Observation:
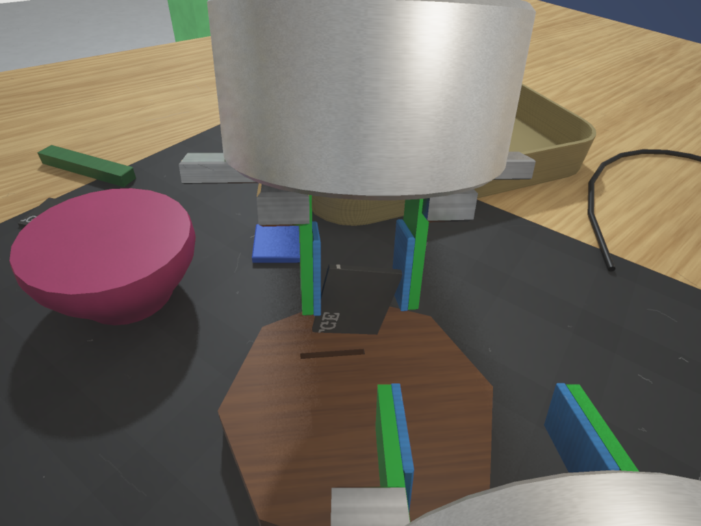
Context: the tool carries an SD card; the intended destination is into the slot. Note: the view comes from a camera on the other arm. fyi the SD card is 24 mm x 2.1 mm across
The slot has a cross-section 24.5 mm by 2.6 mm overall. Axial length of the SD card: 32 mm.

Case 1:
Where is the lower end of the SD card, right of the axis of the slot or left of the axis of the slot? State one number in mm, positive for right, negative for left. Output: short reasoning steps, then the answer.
Bottom at [345, 331], slot at [332, 353]
Gap along the axis ≈ 12.9 mm
Pushed straight in, it lands at [343, 352]
Its miss has a component of 10.3 px right
Scale that way ≈ 2.63 px/mm
Offset = 10.3 / 2.63 = 3.9 mm
Answer: 3.9
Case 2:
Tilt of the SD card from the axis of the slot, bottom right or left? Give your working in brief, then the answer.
Bottom at [345, 331]
30 mm back along its center line: [365, 273]
If it were straight, that would be at [350, 272]
The difference has a component of 14.9 px right
At about 3.18 px/mm, that's 14.9 / 3.18 = 4.7 mm
Its back end leans asin(4.7 / 30) = 9° that way, so its bottom points left
Answer: Left
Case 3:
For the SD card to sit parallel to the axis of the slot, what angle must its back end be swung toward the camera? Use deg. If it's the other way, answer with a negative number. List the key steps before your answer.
Bottom at [345, 331]
30 mm back along its center line: [365, 273]
If it were straight, that would be at [350, 272]
The difference has a component of 0.9 px away from the camera
At about 2.22 px/mm, that's 0.9 / 2.22 = 0.4 mm
Its back end leans asin(0.4 / 30) = 1° that way, so its bottom points toward the camera
Answer: 1
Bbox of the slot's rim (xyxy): [300, 348, 365, 359]
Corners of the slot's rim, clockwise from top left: [300, 353], [363, 348], [365, 354], [300, 359]
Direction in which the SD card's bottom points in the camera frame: [-0.22, 0.71, 0.67]
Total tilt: 9°
